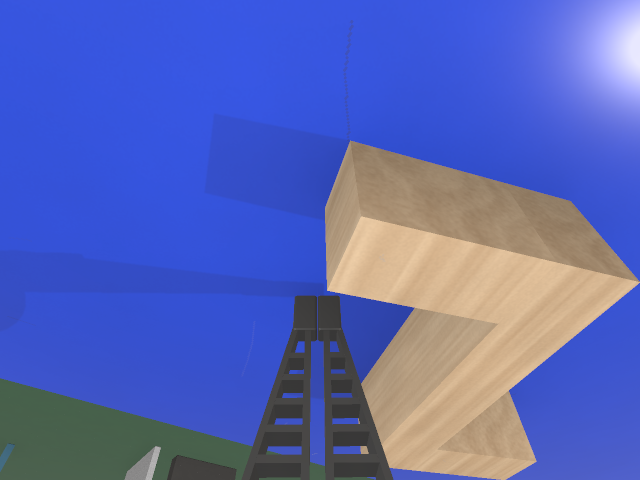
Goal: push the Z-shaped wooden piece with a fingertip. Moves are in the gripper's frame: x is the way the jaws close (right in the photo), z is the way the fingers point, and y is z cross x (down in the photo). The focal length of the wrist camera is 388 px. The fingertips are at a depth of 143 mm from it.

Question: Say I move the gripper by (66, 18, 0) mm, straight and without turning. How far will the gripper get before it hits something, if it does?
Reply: About 28 mm

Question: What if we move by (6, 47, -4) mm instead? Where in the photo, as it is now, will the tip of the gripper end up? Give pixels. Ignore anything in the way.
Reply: (329, 379)

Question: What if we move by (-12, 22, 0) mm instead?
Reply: (287, 336)
